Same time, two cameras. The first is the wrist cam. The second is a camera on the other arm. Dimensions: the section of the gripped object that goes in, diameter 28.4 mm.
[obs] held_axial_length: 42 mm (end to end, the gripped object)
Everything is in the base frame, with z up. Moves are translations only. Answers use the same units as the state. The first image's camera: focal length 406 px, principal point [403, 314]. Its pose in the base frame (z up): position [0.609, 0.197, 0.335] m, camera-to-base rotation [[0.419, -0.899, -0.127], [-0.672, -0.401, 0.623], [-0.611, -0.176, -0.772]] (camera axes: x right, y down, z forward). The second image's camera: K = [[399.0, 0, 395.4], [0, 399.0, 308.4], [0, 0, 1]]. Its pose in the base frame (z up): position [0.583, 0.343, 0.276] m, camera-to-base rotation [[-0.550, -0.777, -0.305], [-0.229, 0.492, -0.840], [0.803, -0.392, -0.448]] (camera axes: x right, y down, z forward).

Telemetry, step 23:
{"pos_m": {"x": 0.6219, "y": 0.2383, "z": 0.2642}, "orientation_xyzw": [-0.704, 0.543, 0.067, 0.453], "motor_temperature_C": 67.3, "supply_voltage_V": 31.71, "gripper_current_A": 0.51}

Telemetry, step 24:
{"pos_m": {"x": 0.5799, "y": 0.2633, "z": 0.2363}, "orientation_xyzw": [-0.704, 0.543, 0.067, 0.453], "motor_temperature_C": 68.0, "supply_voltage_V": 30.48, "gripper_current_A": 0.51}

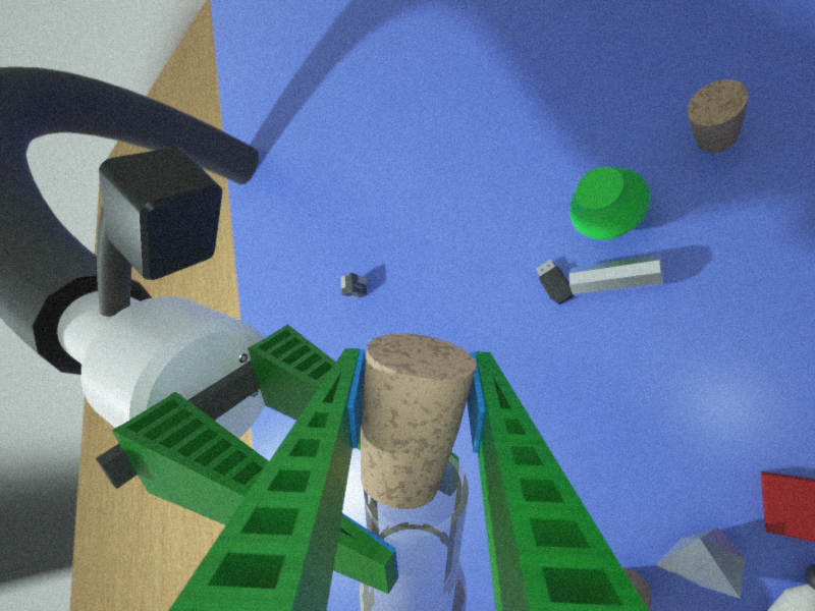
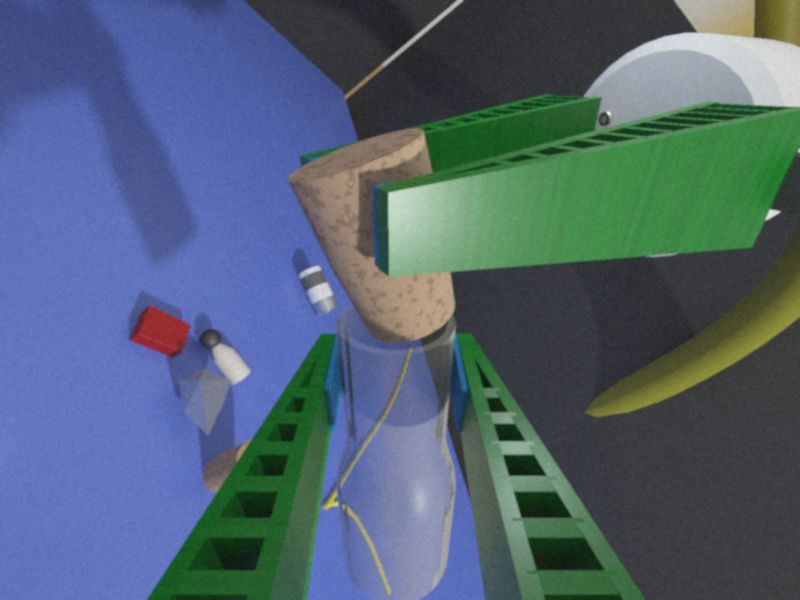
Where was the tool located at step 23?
{"x": 0.6219, "y": 0.2383, "z": 0.2642}

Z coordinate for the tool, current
0.2363

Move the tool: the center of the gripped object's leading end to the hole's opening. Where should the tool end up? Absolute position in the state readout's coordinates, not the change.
{"x": 0.5792, "y": 0.2607, "z": 0.2303}
